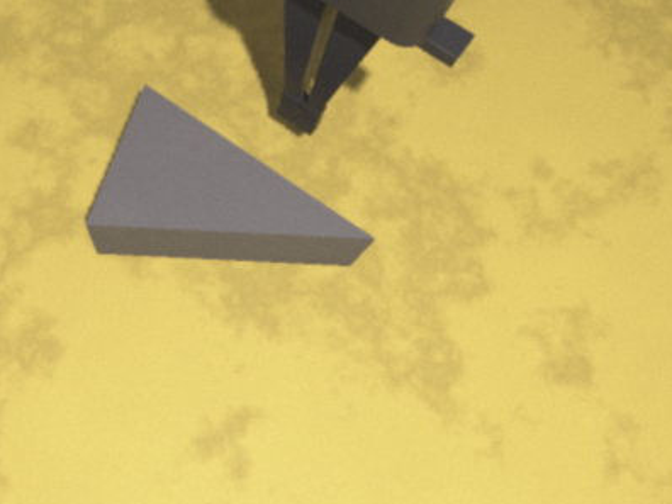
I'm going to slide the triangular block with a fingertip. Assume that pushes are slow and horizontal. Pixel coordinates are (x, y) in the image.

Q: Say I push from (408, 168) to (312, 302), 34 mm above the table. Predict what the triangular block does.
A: It slides, and turns clockwise by about 30° (seen from above).
